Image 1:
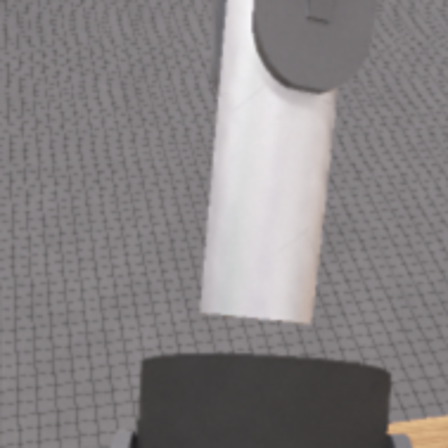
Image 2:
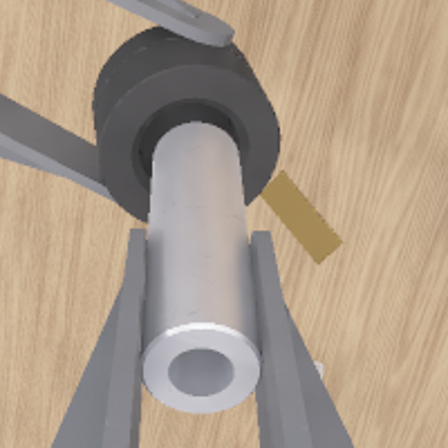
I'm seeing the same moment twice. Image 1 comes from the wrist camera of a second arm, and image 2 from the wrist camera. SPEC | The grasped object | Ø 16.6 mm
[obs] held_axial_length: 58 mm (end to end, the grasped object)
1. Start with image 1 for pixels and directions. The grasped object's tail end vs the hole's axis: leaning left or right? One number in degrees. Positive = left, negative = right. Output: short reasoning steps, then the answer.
Tip at [255, 318]
30 mm back along its center line: [277, 102]
If it were straight, that would be at [266, 111]
The difference has a component of 9.8 px right
At about 6.98 px/mm, that's 9.8 / 6.98 = 1.4 mm
Its tail end leans asin(1.4 / 30) = 3° that way, so its tip points left
Answer: -3
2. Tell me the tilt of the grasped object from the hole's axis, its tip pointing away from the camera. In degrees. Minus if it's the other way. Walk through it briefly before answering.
Tip at [255, 318]
30 mm back along its center line: [277, 102]
If it were straight, that would be at [266, 111]
The difference has a component of 11.8 px towards the camera
At about 2.84 px/mm, that's 11.8 / 2.84 = 4.2 mm
Its tail end leans asin(4.2 / 30) = 8° that way, so its tip points away from the camera
Answer: 8
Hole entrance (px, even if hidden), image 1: [265, 367]
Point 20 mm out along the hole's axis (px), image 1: [273, 231]
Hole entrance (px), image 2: [190, 154]
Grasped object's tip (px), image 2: [196, 161]
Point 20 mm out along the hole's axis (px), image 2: [207, 206]
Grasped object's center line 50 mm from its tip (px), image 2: [200, 332]
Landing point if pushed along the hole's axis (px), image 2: [190, 144]
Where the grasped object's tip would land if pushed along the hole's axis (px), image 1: [252, 366]
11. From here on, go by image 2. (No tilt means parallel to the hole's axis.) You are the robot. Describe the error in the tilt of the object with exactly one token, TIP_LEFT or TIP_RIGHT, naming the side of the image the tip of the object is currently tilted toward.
TIP_RIGHT
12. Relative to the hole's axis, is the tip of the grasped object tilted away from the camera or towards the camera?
Away
